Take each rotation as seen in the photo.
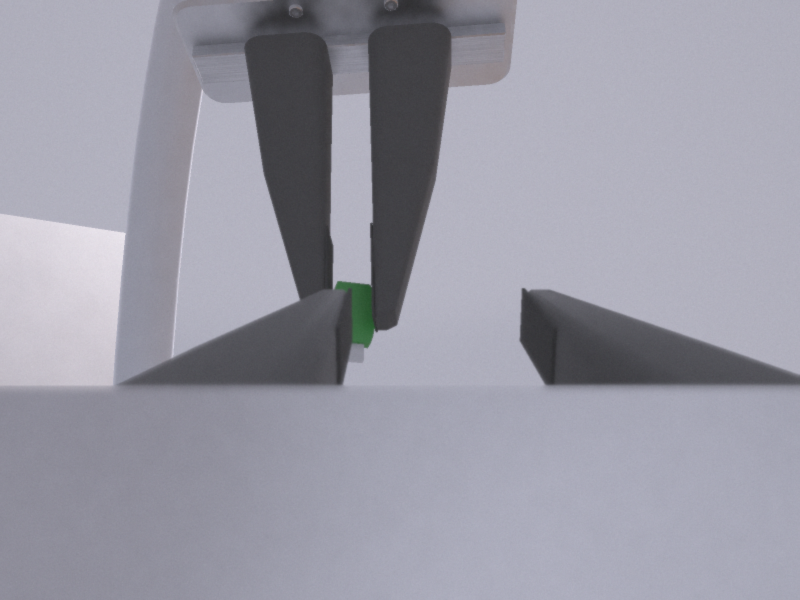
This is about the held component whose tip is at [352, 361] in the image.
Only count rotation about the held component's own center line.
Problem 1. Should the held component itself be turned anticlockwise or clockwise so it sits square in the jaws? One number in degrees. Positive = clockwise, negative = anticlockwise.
-19
